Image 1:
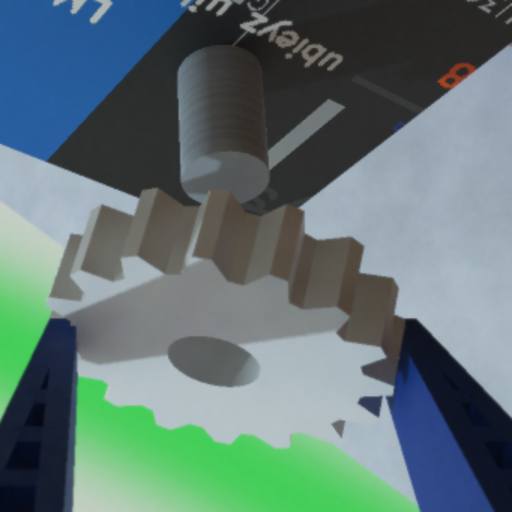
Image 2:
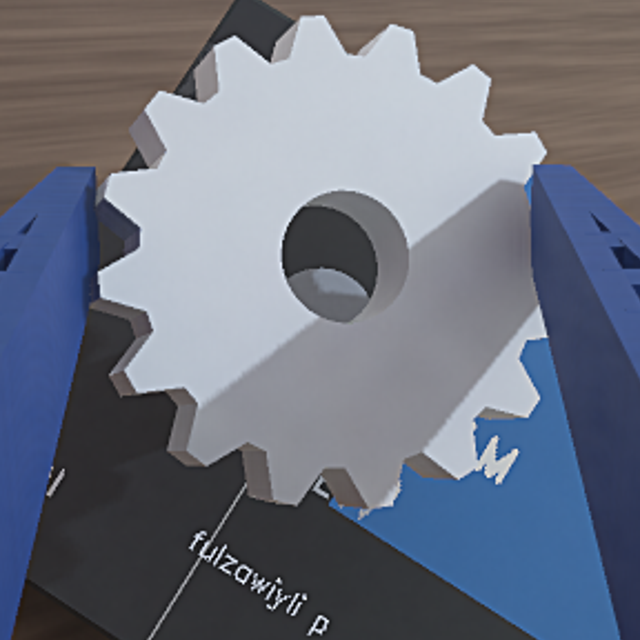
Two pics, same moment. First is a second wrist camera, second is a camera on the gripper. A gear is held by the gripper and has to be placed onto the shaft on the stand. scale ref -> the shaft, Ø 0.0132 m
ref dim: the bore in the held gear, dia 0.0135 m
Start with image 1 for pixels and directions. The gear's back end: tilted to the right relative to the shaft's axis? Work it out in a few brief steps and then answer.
Leading end at (230, 298)
10 mm back along its center line: (215, 356)
If it were straight, that would be at (233, 358)
The difference has a component of 18.1 px to the left
At about 7.09 px/mm, that's 18.1 / 7.09 = 2.6 mm
Its back end leans asin(2.6 / 10) = 15° that way, so its leading end points to the right
=> no
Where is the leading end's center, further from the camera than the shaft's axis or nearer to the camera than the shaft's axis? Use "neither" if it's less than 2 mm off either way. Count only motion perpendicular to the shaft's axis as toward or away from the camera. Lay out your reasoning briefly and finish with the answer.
Leading end at (230, 298), shaft at (225, 179)
Gap along the axis ≈ 17.9 mm
Pushed straight on, it lands at (224, 198)
Its miss has a component of 19.2 px further from the camera
Scale that way ≈ 4.05 px/mm
Offset = 19.2 / 4.05 = 4.7 mm
=> further
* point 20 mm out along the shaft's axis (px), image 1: (231, 293)
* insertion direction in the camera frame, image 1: [0.00, -0.88, 0.47]
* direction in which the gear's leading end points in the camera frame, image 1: [0.26, -0.85, 0.46]
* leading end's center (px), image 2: (317, 267)
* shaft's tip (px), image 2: (320, 324)
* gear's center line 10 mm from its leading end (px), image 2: (343, 257)
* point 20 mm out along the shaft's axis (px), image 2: (320, 310)
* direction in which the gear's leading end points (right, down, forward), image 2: [-0.27, 0.18, 0.95]
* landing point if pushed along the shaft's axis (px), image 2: (317, 283)
